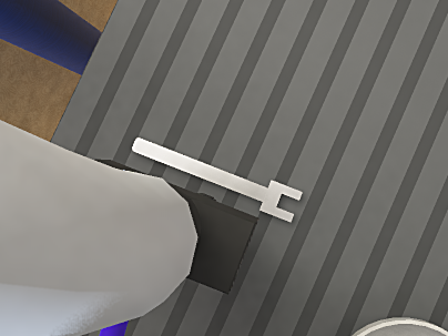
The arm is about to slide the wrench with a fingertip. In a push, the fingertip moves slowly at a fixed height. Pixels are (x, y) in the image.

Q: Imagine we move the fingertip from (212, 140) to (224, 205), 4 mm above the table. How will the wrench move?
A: It slides, and turns counterclockwise by about 25° (seen from above).
